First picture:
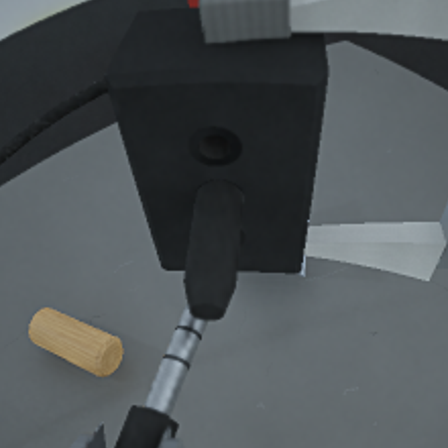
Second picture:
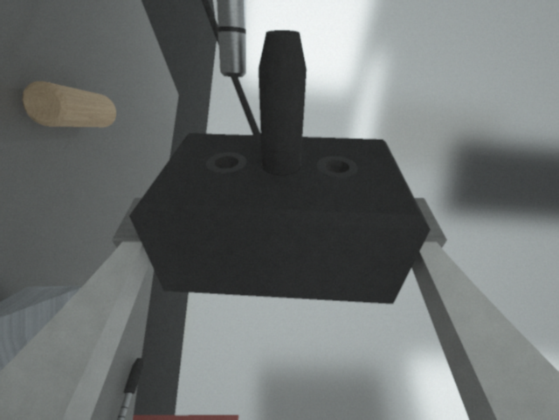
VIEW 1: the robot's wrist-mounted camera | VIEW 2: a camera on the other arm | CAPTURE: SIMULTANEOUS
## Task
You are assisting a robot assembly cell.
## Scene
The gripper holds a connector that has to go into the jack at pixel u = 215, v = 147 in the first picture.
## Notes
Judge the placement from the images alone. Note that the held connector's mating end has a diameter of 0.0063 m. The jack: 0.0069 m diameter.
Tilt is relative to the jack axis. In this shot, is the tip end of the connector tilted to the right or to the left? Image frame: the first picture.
It's tilted to the right.
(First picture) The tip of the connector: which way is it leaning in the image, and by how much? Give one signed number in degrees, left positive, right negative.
-15°
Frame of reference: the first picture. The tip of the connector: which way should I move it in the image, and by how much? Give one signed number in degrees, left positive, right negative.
15°
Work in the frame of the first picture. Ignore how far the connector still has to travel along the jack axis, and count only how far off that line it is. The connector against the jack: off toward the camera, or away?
away
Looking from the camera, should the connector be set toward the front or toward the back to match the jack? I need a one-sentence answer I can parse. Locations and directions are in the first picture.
It should be set toward the front.
